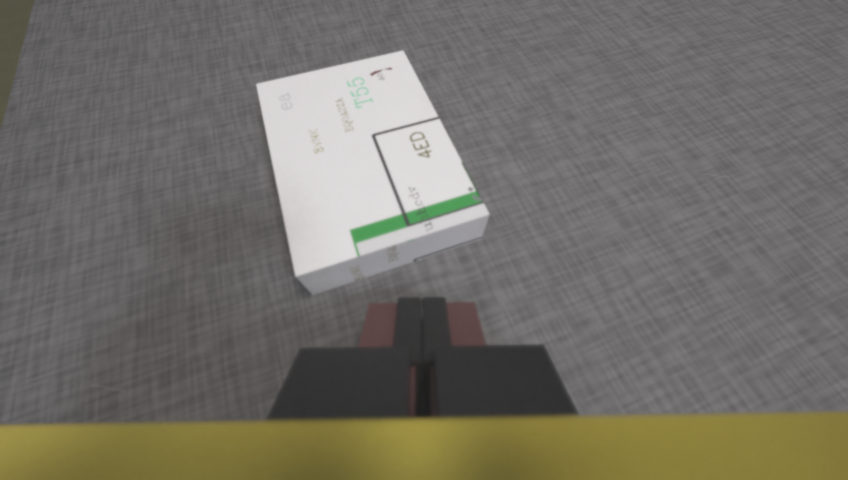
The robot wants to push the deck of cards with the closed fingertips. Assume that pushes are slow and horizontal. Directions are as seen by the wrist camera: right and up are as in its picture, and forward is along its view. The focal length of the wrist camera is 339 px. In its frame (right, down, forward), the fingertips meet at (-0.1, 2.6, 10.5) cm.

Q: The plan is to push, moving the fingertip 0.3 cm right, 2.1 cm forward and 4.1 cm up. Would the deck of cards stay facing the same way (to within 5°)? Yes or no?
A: No
